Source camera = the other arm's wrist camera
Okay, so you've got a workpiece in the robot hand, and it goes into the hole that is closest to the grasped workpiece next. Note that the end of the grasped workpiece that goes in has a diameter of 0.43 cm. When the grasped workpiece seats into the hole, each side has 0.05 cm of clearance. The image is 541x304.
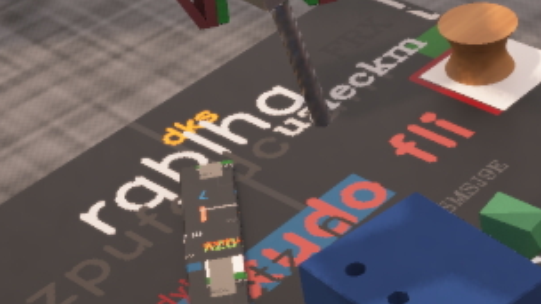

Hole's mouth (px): (355, 269)
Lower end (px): (323, 123)
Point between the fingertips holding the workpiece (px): (262, 7)
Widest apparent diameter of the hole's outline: 22 px
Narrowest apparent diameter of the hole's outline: 14 px
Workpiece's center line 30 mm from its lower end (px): (281, 10)
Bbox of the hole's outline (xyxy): [344, 262, 365, 276]
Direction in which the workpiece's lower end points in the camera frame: [0.24, 0.67, 0.70]
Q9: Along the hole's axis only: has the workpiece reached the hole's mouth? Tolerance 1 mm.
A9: No
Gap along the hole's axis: 43.1 mm
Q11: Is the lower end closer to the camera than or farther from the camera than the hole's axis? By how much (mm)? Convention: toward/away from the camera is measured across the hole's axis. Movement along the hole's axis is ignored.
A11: Closer, 0.5 mm
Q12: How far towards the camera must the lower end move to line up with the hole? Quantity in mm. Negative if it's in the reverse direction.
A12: -0.5
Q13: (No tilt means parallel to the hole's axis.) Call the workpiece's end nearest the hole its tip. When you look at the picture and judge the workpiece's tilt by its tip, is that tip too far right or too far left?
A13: The tip is too far right.
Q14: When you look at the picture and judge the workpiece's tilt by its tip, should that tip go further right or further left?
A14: The tip should go further left.
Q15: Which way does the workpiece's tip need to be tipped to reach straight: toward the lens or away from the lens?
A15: Toward the lens, by 3°.
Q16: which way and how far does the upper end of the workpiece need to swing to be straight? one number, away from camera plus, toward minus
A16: +3°
